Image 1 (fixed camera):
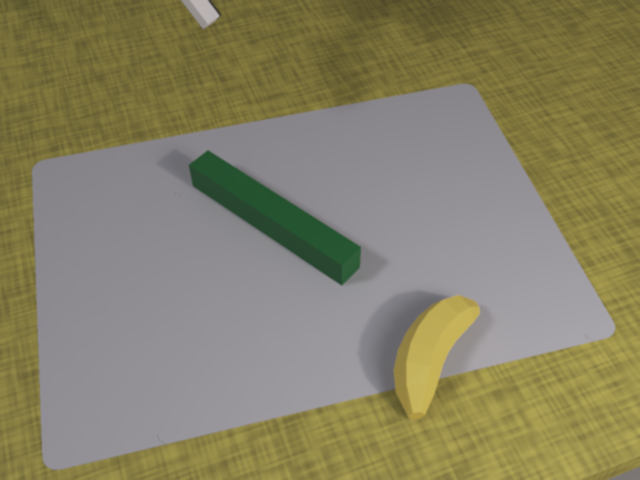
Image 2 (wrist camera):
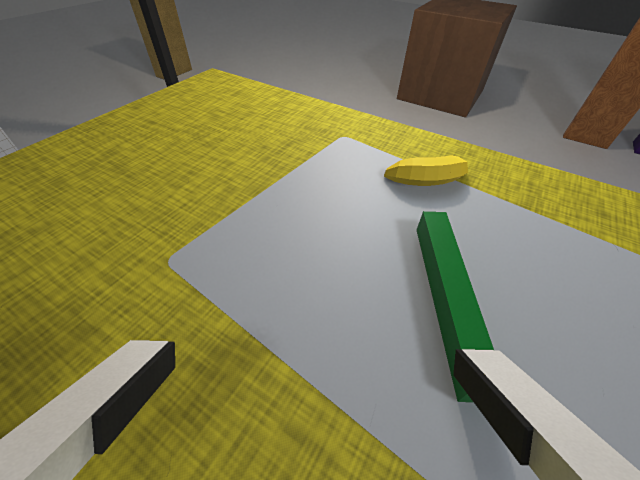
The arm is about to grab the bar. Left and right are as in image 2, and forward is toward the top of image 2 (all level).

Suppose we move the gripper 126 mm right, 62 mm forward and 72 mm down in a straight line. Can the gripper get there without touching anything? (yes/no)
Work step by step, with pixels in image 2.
Path of the gripper's tip: (315, 358) to (502, 308)
Height above the table: 124 mm to 52 mm
Nothing is in the way.
Answer: yes
